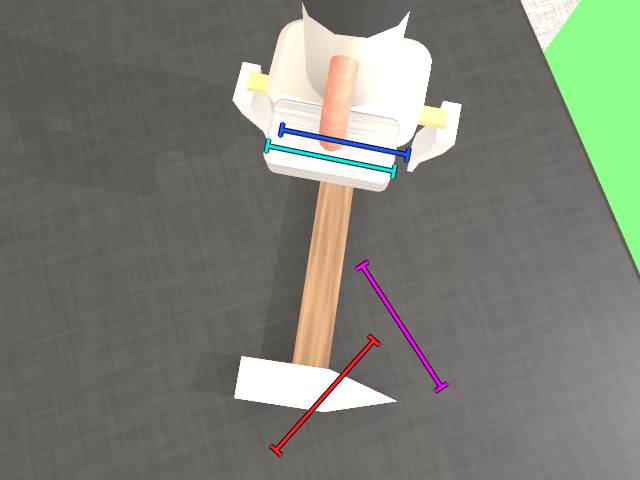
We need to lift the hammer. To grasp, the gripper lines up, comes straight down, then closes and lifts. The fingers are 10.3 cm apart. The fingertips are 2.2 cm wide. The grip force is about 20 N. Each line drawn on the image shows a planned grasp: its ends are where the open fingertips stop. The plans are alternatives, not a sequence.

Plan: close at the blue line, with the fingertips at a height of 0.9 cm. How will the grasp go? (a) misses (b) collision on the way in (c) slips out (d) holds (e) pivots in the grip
c

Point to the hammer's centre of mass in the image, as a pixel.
(304, 373)

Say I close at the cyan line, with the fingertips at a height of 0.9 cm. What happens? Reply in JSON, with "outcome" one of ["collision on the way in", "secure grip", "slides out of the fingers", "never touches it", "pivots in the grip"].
{"outcome": "pivots in the grip"}

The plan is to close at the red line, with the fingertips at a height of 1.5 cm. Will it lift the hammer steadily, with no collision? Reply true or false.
true
